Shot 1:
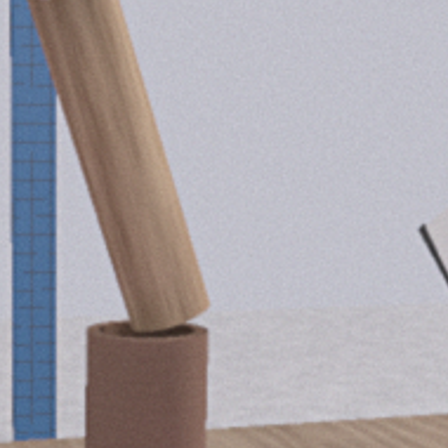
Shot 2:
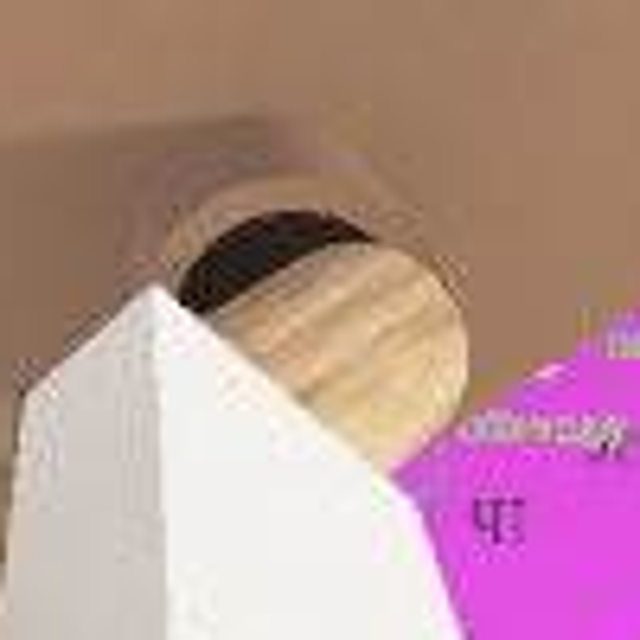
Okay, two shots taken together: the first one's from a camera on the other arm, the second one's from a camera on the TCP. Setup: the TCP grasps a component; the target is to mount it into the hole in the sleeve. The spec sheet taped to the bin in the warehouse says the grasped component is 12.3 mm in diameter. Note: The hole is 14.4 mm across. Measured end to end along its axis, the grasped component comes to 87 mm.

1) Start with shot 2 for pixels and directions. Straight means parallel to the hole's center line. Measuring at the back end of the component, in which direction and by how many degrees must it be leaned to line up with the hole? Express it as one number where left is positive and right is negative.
-19°

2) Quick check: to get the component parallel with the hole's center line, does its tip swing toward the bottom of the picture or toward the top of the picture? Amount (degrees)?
1° down

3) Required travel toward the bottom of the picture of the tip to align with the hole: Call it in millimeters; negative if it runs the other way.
-0.5

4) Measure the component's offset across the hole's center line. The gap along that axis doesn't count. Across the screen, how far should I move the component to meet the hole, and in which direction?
3.5 mm to the left

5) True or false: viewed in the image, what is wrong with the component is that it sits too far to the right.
True

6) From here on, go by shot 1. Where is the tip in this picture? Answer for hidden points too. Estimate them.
(170, 315)

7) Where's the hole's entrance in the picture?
(147, 329)

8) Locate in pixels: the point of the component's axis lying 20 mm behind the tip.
(131, 188)

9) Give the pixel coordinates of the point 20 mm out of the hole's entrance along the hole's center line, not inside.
(148, 194)

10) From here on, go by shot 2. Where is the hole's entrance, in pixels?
(295, 335)

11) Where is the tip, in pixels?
(360, 351)

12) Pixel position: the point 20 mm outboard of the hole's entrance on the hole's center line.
(321, 405)

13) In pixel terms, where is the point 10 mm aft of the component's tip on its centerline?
(315, 386)

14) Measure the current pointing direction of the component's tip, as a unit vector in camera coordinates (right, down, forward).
[0.34, -0.09, 0.94]

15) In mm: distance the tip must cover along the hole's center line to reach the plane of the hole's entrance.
2.1 mm

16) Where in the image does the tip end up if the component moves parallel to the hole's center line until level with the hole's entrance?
(356, 344)

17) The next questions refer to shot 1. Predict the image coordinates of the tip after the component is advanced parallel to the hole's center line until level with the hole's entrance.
(170, 329)
